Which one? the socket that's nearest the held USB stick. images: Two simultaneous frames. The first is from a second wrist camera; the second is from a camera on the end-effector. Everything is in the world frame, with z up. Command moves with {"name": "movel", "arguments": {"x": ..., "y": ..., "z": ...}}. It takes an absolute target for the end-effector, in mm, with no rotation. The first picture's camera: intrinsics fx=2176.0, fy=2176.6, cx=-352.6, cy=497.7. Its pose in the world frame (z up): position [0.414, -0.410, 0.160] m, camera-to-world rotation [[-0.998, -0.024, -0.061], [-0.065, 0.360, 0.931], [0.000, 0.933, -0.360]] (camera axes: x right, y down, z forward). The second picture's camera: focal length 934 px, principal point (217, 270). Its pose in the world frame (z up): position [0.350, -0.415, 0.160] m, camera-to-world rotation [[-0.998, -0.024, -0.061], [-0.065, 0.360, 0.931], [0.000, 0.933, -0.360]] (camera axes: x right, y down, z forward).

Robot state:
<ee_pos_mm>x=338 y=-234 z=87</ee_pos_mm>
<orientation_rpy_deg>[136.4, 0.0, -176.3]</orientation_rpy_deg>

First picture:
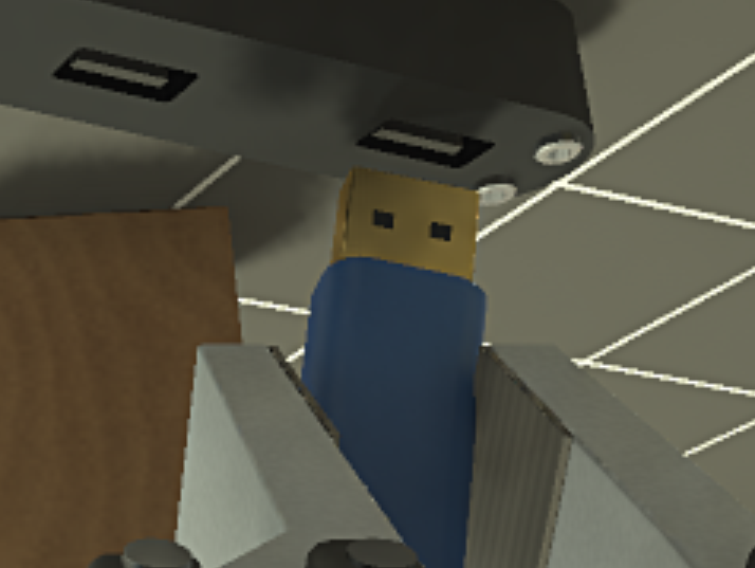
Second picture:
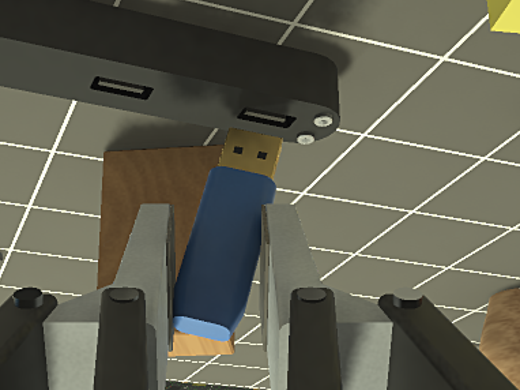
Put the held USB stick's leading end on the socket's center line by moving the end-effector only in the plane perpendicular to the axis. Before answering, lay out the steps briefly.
Now at x=338 y=-234 z=87
Move by x=-3 y=1 z=0
x: 338 - 3 = 335
y: -234 + 1 = -233
z: 87 + 0 = 87
Answer: {"name": "movel", "arguments": {"x": 335, "y": -233, "z": 87}}
